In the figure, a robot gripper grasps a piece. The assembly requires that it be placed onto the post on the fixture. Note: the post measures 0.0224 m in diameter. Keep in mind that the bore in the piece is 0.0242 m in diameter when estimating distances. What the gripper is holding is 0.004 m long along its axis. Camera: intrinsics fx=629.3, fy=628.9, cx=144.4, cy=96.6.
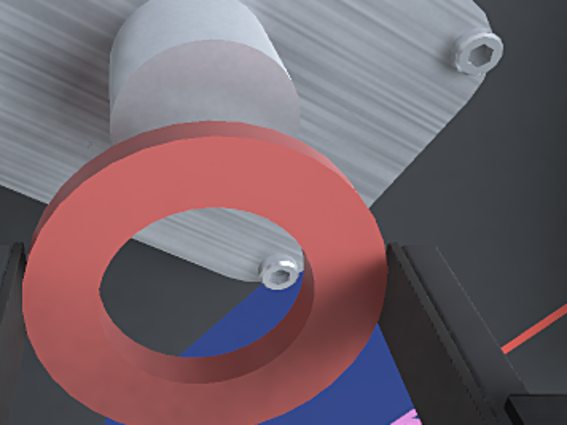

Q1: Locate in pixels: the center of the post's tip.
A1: (205, 126)
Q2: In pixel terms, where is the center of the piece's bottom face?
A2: (201, 277)
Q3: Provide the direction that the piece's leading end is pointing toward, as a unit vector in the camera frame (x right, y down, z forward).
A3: [-0.06, -0.38, 0.93]
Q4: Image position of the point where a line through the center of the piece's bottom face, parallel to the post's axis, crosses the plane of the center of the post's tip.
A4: (192, 227)
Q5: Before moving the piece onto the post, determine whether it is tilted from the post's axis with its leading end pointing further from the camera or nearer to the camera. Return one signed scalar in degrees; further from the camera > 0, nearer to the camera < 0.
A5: 7
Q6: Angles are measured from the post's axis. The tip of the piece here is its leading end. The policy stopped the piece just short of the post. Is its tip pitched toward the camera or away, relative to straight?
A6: Its tip is pitched away from the camera.
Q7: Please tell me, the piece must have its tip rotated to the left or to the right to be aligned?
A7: To the right.
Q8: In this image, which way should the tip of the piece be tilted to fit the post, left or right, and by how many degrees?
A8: Right, 2 degrees
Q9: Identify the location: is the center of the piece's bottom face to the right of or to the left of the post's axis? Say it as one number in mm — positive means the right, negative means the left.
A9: -4.1
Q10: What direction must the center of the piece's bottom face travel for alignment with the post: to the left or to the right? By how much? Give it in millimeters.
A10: 4.1 mm right
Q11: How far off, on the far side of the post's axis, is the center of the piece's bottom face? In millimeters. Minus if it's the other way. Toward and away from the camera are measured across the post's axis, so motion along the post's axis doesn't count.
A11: 14.8
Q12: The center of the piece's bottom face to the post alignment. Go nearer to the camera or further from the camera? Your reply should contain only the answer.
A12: Nearer
